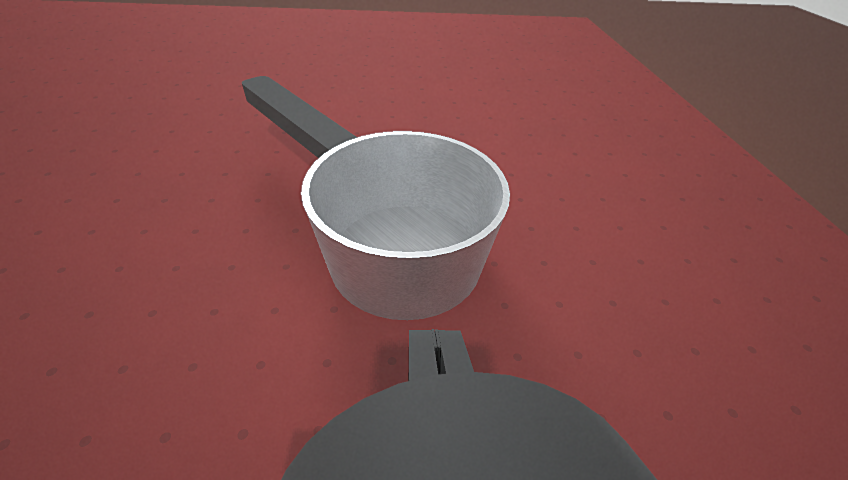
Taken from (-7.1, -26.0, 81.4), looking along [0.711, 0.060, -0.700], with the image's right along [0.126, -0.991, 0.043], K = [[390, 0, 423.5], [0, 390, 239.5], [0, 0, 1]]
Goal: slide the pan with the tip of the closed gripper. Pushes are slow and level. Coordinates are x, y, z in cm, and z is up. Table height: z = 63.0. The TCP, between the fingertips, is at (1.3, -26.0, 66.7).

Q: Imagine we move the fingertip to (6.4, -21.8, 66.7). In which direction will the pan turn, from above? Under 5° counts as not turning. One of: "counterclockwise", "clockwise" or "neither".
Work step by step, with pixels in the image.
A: The push goes from (433, 351) to (363, 252).
In the image, it goes mostly up.
The center of mass is at (394, 219). Projected to the push's height, it's at (394, 202).
The push's line passes left of the center of mass.
Pushing up, left of the center of mass, turns it clockwise.
Answer: clockwise

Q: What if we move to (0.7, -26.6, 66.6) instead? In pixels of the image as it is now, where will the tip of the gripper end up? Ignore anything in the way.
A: (447, 369)

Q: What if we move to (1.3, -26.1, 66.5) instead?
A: (436, 354)

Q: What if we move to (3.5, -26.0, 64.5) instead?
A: (435, 335)

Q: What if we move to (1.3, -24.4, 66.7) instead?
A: (396, 346)

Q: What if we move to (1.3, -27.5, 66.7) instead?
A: (470, 356)

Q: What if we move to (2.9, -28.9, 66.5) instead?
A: (503, 330)

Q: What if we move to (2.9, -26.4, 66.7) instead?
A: (447, 320)

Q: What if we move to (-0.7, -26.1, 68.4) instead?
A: (435, 380)
